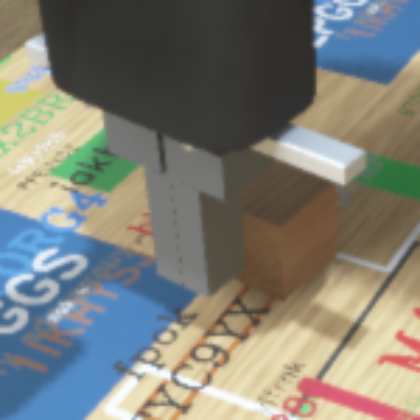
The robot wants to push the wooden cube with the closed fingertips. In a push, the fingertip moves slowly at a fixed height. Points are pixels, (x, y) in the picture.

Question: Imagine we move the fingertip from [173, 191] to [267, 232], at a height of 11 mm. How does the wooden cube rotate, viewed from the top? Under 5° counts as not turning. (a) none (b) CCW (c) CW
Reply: a
